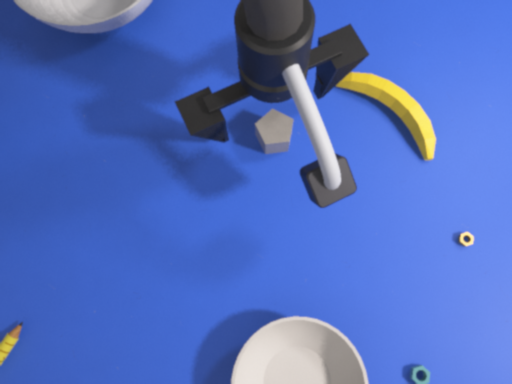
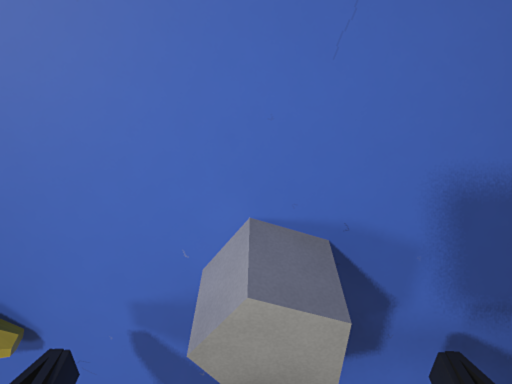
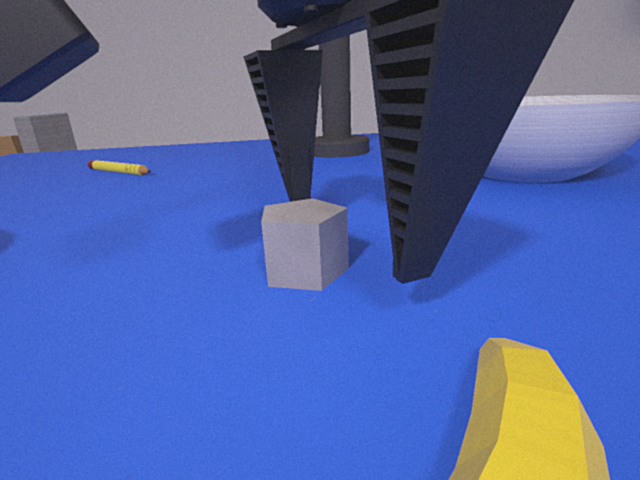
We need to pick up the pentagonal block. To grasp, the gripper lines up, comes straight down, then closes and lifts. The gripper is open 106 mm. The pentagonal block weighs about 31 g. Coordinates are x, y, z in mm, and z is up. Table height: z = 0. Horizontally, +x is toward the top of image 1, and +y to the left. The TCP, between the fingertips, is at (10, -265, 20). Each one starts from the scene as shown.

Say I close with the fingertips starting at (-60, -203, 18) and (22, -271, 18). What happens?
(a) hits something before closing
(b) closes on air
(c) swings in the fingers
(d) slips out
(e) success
d

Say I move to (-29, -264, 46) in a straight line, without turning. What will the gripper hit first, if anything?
Nothing

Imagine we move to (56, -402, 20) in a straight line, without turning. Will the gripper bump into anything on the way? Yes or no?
Yes

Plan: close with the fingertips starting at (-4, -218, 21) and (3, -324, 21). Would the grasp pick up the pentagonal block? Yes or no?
Yes

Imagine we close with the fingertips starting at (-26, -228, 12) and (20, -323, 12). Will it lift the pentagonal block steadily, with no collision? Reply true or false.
true

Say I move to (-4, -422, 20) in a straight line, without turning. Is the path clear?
No.

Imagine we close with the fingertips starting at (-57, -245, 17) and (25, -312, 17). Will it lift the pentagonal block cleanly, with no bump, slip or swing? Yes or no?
Yes

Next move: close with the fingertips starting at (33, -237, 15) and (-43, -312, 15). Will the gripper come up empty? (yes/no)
no

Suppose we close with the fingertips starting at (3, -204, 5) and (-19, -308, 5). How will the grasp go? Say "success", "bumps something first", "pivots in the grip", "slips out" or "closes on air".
success

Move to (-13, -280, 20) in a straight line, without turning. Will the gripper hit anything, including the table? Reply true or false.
false

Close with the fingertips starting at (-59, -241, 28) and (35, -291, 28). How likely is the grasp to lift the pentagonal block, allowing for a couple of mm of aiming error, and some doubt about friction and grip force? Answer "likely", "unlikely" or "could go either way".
likely

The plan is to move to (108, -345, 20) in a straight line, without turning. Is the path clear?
Yes
